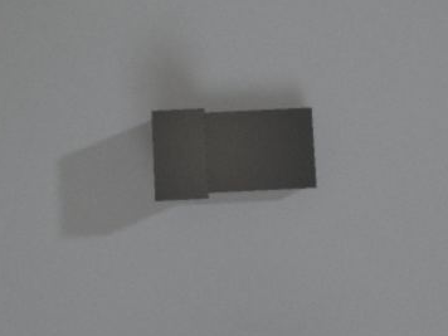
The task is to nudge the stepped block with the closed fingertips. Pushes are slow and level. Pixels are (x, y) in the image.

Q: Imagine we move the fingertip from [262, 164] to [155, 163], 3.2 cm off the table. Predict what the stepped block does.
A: It slides, and turns clockwise by about 25° (seen from above).
